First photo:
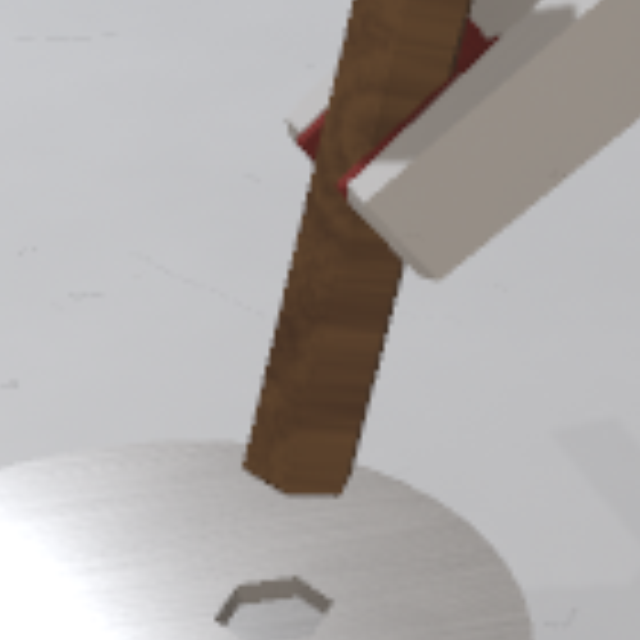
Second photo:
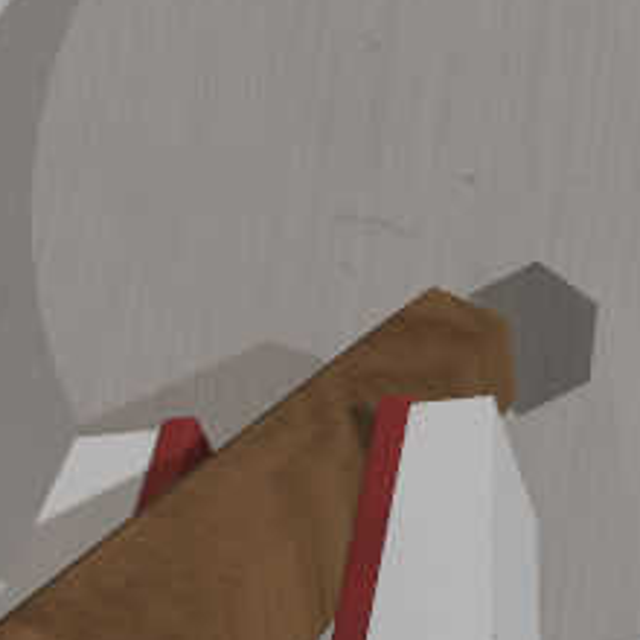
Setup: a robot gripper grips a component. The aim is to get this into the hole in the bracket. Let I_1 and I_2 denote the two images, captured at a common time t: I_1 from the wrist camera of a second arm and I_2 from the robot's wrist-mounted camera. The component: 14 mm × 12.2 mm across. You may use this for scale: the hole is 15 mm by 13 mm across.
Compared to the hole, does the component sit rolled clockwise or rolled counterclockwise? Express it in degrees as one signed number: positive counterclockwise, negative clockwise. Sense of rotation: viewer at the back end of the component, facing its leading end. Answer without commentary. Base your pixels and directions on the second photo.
+9
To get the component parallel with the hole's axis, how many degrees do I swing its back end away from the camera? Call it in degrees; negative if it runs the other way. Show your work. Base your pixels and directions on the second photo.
Leading end at (444, 363)
50 mm back along its center line: (242, 558)
If it were straight, that would be at (195, 315)
The difference has a component of 100.1 px towards the camera
At about 15.49 px/mm, that's 100.1 / 15.49 = 6.5 mm
Its back end leans asin(6.5 / 50) = 7° that way, so its leading end points away from the camera
Answer: +7
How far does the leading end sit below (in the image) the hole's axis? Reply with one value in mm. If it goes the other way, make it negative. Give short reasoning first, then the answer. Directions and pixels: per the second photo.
Leading end at (444, 363), hole at (528, 337)
Gap along the axis ≈ 20.5 mm
Pushed straight in, it lands at (509, 376)
Its miss has a component of 41.9 px down in the image
Scale that way ≈ 10.55 px/mm
Offset = 41.9 / 10.55 = 4.0 mm
Answer: +4.0
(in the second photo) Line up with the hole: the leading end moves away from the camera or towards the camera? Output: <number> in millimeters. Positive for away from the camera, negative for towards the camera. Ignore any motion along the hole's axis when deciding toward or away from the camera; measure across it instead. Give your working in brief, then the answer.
The second photo: leading end at (444, 363), hole at (528, 337)
The first photo: leading end at (296, 474), hole at (274, 610)
Let g be the gap along the axis, d the offset away from the second photo's camera, and s the offset downward in the second photo
s ≈ 4.0 mm
In the second photo it looks 6.3 mm out along the axis: 0.27 g + 0.96 d - 0.04 s = 6.3
In the first photo it looks 15.9 mm out along the axis: 0.8 g - 0.59 d - 0.04 s = 15.9
Solving: g = 20.7 mm, d = 0.9 mm
Answer: -0.9
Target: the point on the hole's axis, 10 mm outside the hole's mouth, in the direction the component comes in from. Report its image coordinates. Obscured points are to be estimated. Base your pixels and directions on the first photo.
(269, 544)
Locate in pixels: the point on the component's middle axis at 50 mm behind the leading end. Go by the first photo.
(393, 81)
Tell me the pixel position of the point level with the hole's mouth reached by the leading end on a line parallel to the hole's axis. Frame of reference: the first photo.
(306, 612)
